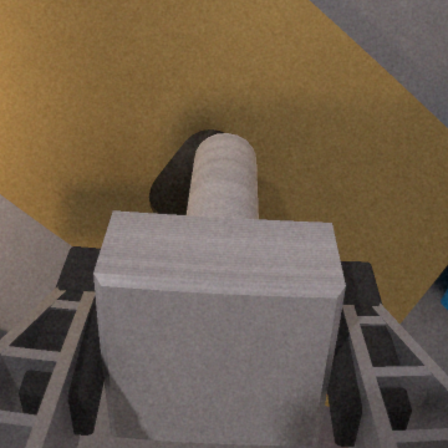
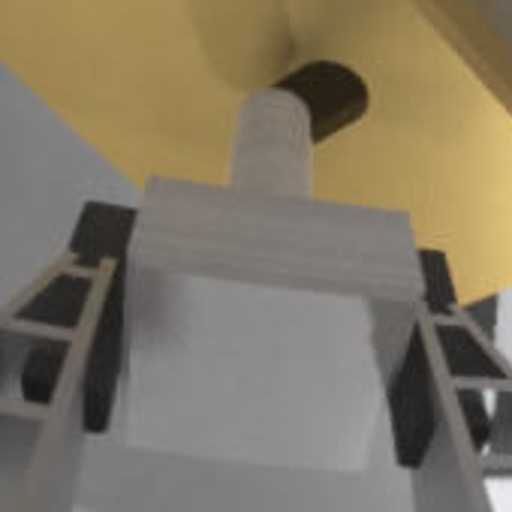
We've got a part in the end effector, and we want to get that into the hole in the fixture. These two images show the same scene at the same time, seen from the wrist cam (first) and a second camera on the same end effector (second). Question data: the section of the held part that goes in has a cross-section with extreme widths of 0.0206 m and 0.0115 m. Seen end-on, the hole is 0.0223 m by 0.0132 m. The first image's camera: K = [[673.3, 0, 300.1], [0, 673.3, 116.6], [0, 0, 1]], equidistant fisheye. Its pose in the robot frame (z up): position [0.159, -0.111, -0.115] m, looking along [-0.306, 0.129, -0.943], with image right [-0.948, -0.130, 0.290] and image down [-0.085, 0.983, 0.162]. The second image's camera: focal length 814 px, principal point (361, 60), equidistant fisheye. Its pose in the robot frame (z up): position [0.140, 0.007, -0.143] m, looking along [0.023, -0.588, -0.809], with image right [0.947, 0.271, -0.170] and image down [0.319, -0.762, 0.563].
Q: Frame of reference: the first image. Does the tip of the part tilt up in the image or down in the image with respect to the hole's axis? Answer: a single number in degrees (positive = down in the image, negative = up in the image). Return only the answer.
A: -13

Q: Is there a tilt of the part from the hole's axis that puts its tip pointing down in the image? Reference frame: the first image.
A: No

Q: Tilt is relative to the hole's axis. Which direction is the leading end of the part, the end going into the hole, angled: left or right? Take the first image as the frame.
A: right

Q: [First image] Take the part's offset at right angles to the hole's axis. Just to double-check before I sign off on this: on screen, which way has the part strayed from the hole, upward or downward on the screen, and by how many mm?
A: Upward, 2 mm

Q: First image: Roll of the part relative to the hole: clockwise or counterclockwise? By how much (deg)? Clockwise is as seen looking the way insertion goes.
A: 38° counterclockwise

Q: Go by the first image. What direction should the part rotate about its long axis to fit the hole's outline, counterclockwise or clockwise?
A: Clockwise

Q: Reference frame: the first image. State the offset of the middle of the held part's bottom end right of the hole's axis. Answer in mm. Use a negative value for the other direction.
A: 4

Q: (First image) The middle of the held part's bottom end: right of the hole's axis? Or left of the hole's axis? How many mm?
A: 4 mm right
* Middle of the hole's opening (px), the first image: (195, 179)
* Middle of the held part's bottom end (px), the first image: (224, 183)
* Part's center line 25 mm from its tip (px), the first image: (220, 260)
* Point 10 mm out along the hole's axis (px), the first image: (203, 193)
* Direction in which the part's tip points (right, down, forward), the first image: [-0.08, -0.39, 0.92]
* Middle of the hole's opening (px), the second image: (308, 106)
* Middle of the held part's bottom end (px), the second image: (268, 148)
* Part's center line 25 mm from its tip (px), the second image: (263, 243)
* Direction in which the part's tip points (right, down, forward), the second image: [-0.08, -0.39, 0.92]
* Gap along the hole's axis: 10 mm
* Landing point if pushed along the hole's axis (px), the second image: (283, 109)
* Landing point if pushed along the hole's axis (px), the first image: (215, 170)

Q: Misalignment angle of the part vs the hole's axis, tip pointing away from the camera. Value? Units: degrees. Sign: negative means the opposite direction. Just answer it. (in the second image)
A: 16

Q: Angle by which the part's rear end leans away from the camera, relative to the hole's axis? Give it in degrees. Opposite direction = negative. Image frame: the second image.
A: -16
